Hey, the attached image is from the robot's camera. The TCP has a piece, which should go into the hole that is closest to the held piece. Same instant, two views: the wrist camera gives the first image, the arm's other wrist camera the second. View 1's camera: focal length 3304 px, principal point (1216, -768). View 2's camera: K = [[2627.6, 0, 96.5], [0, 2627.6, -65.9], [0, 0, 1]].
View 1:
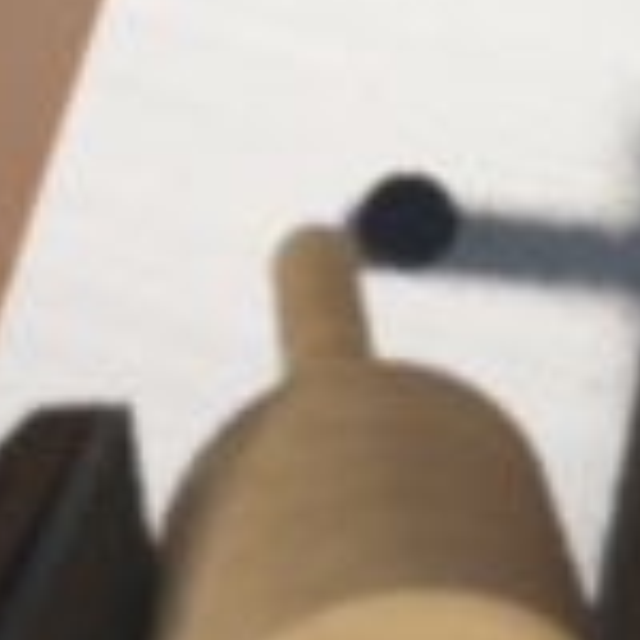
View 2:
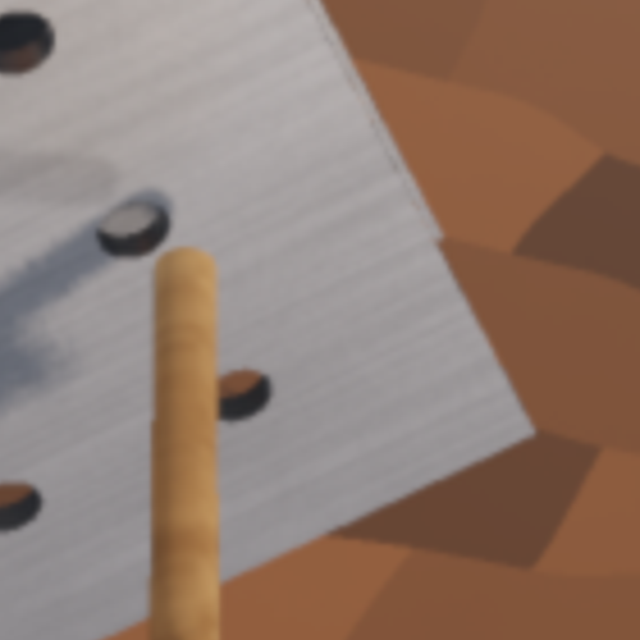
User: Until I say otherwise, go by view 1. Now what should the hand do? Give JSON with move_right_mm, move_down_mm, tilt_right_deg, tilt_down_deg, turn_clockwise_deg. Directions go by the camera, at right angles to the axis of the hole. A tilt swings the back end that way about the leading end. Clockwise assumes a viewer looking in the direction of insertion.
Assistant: {"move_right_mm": 3.1, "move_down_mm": -0.5, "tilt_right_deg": -15, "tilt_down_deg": -2, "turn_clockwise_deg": 0}
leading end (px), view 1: (313, 263)
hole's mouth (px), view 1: (407, 221)
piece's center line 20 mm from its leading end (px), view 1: (331, 384)
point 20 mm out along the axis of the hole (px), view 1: (315, 318)
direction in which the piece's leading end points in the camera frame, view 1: [-0.30, 0.04, 0.95]
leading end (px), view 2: (185, 267)
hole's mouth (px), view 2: (133, 230)
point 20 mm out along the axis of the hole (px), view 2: (199, 433)
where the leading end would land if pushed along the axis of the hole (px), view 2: (162, 200)
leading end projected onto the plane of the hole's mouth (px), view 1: (346, 231)
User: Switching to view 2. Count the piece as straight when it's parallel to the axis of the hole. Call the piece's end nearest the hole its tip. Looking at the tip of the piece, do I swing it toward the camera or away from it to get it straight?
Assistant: Away
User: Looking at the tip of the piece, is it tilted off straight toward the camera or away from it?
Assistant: Toward
